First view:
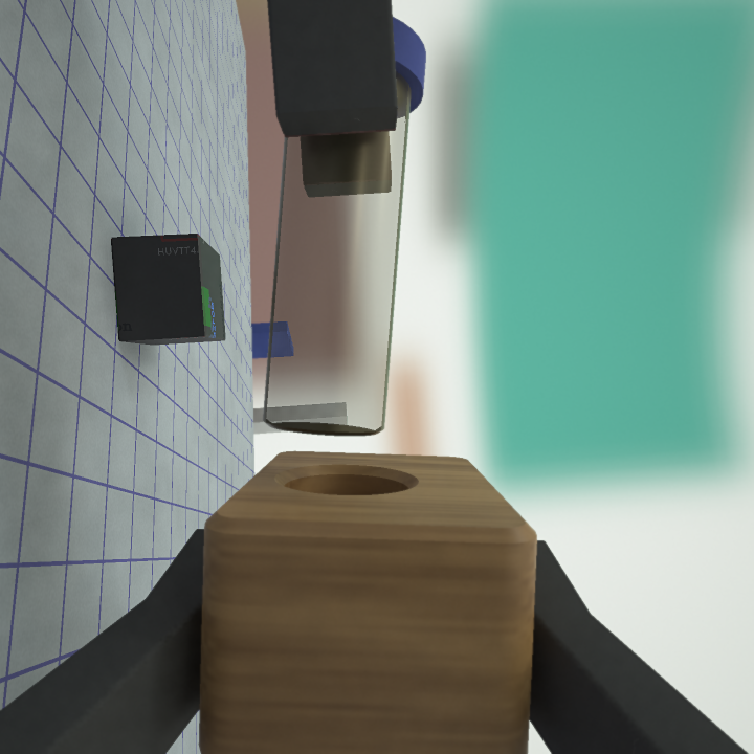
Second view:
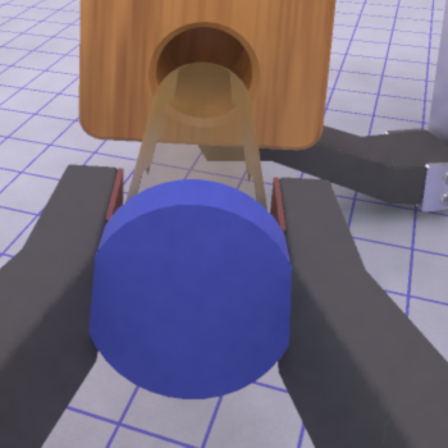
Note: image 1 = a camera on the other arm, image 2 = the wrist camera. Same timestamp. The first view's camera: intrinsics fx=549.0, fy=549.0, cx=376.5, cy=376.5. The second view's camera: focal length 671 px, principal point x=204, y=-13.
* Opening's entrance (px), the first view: x=347, y=478
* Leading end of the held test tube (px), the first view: x=323, y=428
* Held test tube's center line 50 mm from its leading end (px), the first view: x=341, y=201
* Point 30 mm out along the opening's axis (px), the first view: x=351, y=341
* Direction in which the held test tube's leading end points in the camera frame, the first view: [-0.08, 1.00, 0.01]
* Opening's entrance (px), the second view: x=204, y=75
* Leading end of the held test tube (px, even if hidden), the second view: x=202, y=108
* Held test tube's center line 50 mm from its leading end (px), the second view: x=197, y=198
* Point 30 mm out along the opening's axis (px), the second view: x=203, y=119
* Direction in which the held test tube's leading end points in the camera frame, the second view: [0.02, -0.17, 0.98]
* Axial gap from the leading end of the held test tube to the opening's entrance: 10.7 mm
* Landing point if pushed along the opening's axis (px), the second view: x=202, y=93
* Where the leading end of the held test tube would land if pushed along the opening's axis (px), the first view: x=322, y=477
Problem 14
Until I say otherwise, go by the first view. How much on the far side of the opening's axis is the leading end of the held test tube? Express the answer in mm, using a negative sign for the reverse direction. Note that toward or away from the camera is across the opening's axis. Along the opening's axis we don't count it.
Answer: 0.5
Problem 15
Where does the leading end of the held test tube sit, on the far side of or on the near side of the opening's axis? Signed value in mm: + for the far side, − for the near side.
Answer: 0.5
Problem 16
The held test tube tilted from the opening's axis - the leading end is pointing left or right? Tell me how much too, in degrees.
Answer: Left, 3°
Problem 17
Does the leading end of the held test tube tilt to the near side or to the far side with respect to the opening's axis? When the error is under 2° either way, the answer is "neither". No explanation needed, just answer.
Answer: neither
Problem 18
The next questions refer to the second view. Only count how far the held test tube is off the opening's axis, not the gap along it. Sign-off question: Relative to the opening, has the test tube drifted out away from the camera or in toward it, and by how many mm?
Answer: Out away from the camera, 5.5 mm
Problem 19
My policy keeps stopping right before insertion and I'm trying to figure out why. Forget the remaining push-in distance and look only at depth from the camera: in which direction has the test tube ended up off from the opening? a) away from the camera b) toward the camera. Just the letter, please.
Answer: a
